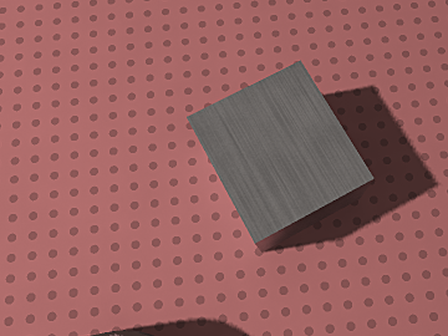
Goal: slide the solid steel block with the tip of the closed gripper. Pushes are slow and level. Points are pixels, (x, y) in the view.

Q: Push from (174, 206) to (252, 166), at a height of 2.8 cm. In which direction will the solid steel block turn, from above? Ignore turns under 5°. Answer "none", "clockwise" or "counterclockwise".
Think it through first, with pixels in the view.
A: In the view, it goes mostly right.
The center of mass is at (280, 161). Projected to the push's height, it's at (279, 154).
The push's line passes through the center of mass.
Pushing right, through the center of mass, slides it with almost no turn.
Answer: none
